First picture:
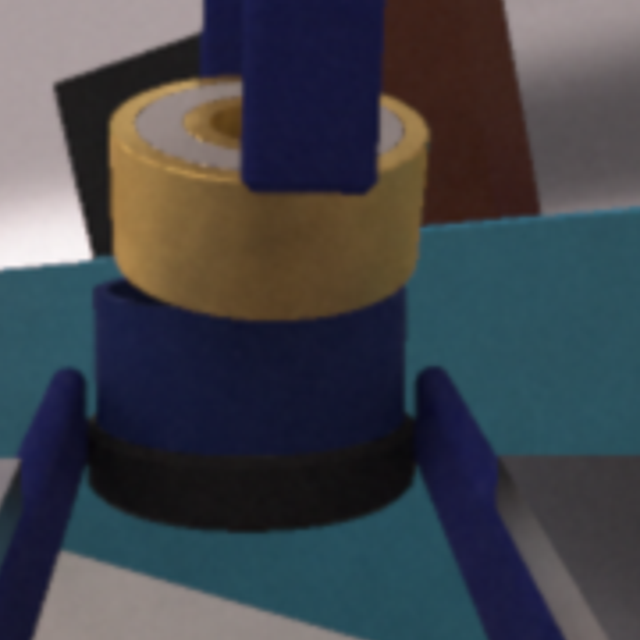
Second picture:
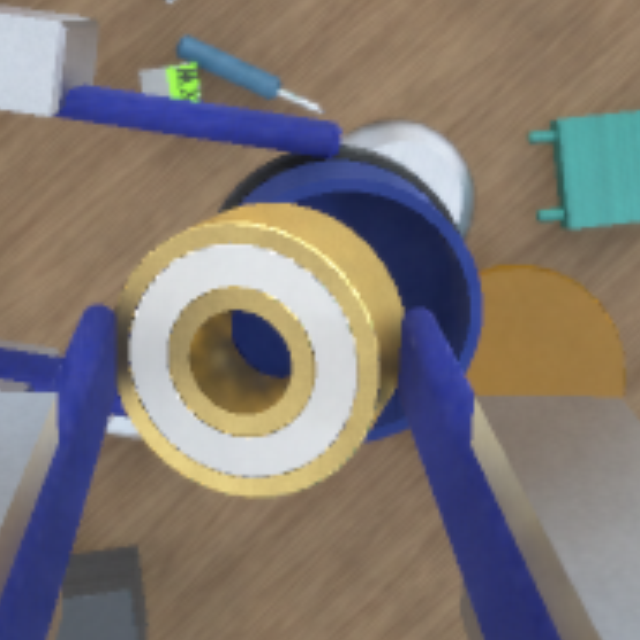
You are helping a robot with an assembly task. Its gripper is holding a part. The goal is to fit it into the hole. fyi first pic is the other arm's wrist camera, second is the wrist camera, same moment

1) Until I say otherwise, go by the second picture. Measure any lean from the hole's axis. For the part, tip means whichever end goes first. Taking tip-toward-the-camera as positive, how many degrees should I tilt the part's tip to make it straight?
6 degrees

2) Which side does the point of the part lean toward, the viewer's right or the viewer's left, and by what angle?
The viewer's right, 19°

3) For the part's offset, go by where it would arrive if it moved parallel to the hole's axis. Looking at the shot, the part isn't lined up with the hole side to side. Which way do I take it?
Right

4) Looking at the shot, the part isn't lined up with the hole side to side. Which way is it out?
Left
